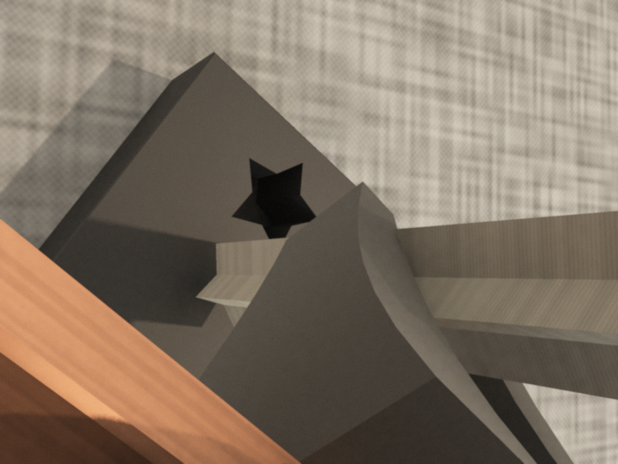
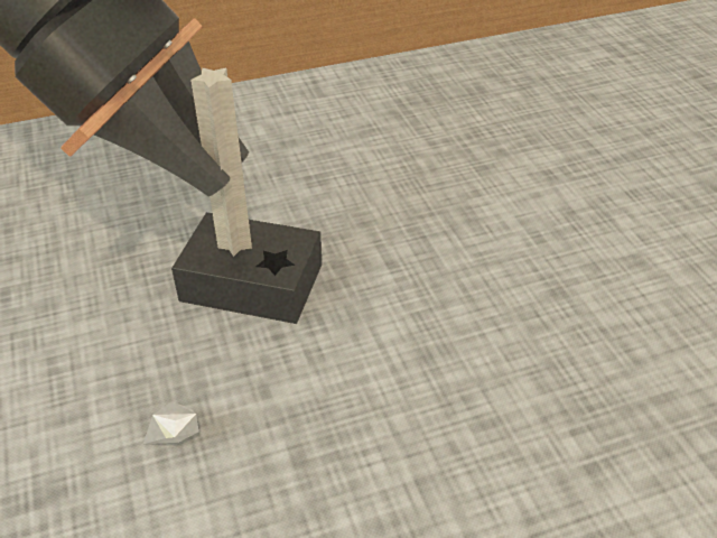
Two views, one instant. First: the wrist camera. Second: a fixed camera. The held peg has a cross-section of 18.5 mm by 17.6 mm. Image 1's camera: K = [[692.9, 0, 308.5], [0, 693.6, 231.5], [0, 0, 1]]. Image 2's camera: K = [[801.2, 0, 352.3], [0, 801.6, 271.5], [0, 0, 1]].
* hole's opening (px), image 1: [276, 202]
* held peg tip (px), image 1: [239, 284]
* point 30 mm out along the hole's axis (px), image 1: [352, 188]
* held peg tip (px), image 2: [235, 244]
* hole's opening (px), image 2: [275, 261]
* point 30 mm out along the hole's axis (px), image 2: [271, 219]
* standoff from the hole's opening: 7.8 mm
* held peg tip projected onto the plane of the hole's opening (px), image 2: [237, 254]
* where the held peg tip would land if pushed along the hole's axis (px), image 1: [223, 283]
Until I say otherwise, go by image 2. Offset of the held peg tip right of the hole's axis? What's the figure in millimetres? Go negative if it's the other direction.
-20.4
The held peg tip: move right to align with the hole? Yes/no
yes
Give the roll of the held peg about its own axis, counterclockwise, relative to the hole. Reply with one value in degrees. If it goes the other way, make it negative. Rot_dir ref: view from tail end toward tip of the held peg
-4
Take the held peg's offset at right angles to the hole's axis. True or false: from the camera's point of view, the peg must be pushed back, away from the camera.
False
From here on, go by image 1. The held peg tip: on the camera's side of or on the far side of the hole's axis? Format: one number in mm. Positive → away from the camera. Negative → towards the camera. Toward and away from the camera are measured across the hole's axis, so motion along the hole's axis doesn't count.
-14.5
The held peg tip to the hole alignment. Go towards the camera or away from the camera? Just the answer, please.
away
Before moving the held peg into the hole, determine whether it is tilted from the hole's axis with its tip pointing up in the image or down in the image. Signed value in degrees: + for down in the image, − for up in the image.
0
